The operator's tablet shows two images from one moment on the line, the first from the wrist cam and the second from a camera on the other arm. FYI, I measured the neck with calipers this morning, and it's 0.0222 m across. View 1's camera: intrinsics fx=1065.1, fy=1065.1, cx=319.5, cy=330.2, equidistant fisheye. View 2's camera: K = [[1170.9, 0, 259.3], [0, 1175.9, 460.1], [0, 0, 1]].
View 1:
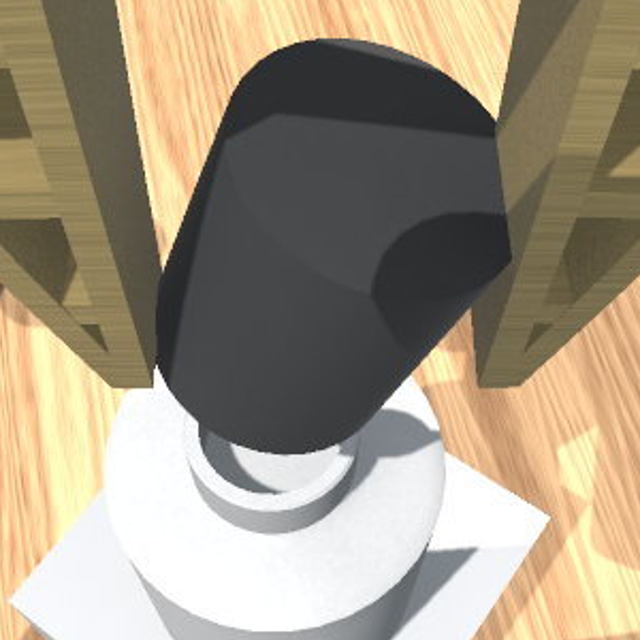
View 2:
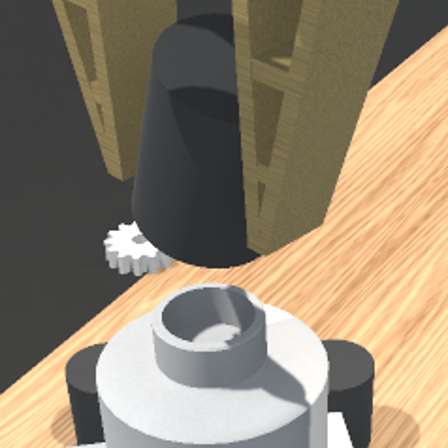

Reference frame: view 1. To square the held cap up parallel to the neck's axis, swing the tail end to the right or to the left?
left

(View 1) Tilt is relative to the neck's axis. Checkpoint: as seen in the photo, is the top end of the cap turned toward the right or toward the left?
right

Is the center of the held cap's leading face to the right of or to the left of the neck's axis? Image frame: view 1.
right

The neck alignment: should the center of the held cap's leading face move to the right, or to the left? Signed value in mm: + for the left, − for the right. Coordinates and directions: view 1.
1

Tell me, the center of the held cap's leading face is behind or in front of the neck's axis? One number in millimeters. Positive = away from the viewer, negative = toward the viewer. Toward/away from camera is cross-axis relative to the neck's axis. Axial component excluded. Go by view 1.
0
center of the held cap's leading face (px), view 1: [273, 338]
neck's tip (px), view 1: [271, 425]
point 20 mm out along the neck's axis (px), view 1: [265, 350]
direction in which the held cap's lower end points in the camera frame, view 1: [-0.32, 0.47, 0.83]
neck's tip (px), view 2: [208, 314]
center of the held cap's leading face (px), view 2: [205, 214]
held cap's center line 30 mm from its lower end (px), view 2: [234, 77]
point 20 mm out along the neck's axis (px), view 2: [202, 224]
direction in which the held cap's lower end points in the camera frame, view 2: [-0.19, 0.55, 0.81]
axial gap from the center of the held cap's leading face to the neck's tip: 22 mm
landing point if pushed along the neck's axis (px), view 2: [212, 315]
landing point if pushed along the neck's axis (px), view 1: [278, 424]

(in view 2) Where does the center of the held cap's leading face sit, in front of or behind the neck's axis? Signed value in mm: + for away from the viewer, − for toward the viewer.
-1
